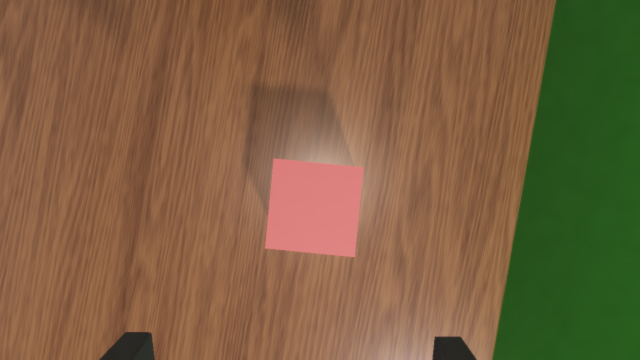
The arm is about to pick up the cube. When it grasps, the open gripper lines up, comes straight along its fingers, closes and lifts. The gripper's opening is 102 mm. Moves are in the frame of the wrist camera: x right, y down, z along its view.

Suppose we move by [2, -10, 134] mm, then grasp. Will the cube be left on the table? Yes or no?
Yes

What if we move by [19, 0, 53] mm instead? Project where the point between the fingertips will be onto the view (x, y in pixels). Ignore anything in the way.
[338, 305]

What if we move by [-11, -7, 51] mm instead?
[278, 293]

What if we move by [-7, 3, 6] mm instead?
[277, 353]

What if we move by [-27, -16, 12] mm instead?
[228, 298]

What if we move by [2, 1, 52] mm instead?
[303, 308]

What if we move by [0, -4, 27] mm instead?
[297, 314]

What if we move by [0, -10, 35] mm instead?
[298, 296]
